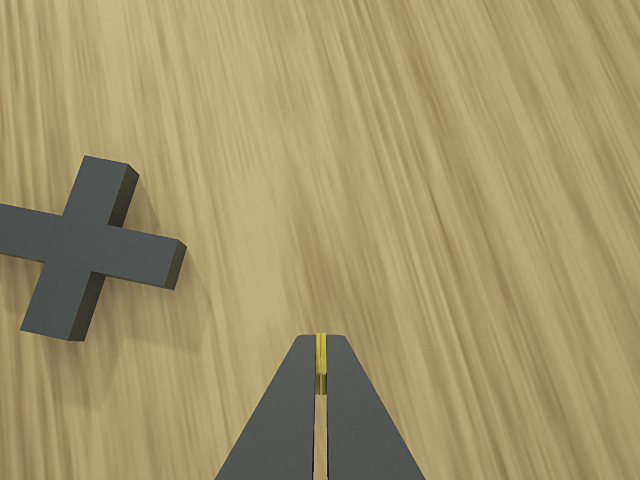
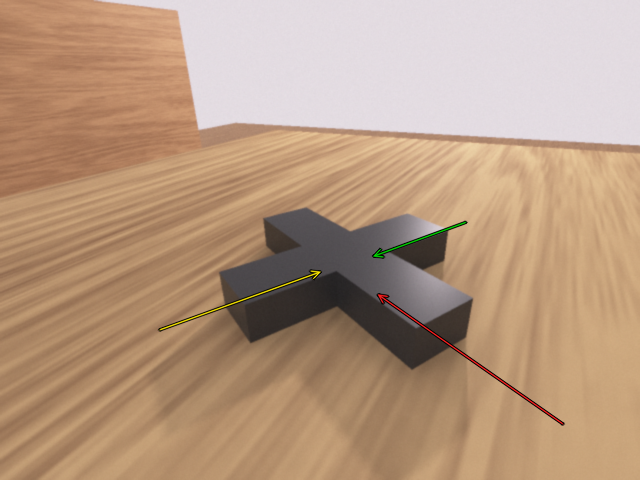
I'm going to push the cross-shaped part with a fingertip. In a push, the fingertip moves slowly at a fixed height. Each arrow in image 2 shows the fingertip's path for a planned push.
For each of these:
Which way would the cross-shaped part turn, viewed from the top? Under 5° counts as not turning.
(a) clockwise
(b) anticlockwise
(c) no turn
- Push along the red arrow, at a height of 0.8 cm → c
